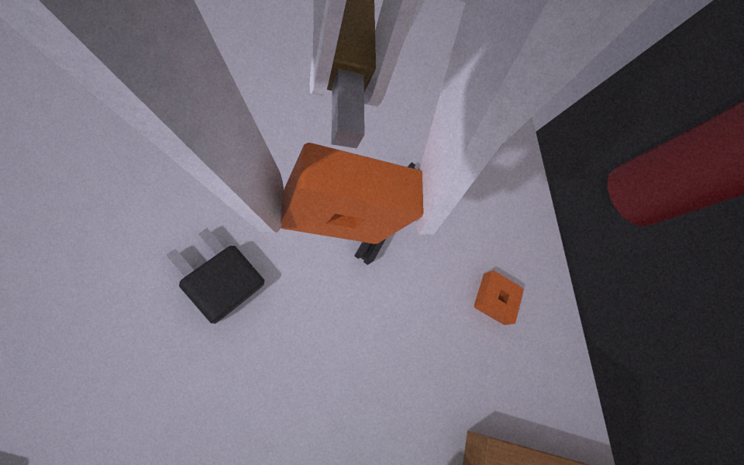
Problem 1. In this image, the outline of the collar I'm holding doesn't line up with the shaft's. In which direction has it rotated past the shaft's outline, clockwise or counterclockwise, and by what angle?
Clockwise, 4°.
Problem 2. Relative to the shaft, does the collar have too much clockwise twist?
Yes.
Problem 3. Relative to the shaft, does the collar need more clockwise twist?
No.
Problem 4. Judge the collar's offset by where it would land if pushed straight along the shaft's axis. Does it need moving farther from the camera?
Yes.
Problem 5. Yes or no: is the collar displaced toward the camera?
Yes
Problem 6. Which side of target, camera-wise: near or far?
Near.
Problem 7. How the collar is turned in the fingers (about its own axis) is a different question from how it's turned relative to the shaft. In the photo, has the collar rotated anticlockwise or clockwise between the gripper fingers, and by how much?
It has rotated 22° clockwise between the fingers.
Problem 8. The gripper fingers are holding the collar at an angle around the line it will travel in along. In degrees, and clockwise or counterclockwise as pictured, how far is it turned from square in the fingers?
22 degrees, clockwise
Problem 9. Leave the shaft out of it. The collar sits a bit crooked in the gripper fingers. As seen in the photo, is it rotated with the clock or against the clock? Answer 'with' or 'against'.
with
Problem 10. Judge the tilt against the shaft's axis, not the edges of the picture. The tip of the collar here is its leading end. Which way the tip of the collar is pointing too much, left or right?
It points too much to the right.
